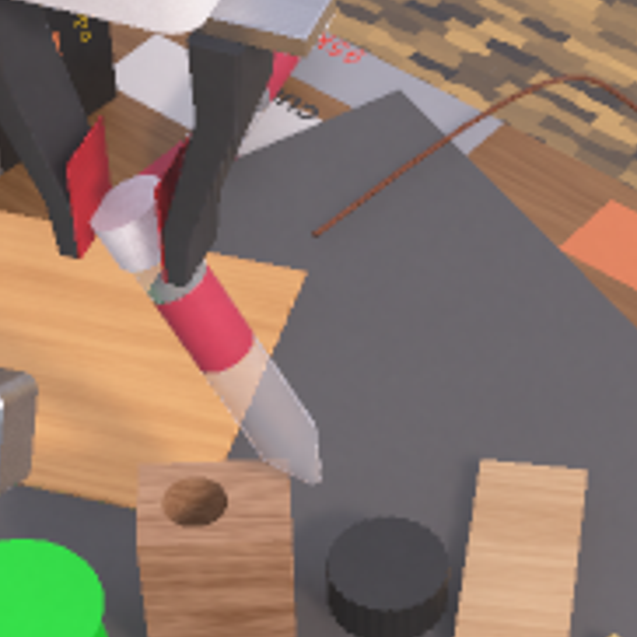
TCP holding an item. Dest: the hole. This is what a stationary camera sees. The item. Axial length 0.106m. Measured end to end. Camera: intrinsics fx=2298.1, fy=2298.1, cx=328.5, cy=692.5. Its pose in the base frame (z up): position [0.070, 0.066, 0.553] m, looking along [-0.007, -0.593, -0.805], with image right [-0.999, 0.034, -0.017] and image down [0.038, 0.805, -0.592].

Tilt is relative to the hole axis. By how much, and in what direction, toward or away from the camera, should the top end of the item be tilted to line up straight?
9° toward the camera
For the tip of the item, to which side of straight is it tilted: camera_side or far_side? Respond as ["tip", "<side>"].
["tip", "camera_side"]
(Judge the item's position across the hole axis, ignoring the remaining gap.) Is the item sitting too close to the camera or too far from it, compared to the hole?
Too far
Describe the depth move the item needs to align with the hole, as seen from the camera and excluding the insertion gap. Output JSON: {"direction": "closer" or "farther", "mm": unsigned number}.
{"direction": "closer", "mm": 2.8}
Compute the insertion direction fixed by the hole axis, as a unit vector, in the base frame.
[0.00, 0.00, -1.00]
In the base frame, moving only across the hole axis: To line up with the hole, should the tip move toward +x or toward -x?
+x
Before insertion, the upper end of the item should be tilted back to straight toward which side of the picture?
Right
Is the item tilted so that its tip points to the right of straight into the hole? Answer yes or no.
yes
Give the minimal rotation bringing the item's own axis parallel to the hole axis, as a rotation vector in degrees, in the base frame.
[-8, -26, 0]
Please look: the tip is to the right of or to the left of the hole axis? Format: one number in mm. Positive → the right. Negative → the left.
34.8
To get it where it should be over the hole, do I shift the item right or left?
left
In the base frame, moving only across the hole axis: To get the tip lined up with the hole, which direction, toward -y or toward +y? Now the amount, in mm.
+y, 3.9 mm
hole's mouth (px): (194, 502)
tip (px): (314, 479)
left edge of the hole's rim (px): (161, 504)
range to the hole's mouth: 66.6 cm
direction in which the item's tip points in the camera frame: [0.46, 0.62, 0.64]
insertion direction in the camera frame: [0.02, 0.59, 0.81]
